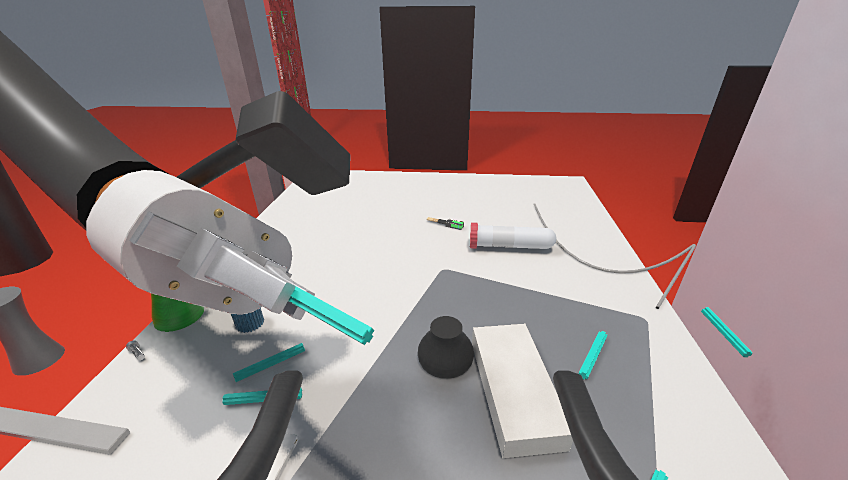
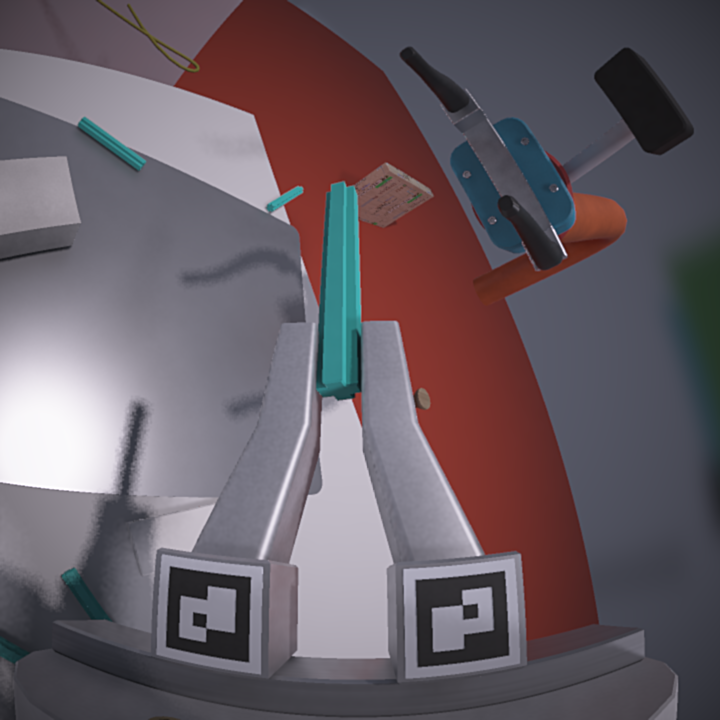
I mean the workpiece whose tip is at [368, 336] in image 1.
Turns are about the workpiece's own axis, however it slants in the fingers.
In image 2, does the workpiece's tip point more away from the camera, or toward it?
away
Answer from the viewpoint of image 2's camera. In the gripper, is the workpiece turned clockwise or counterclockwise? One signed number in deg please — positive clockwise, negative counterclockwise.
-15
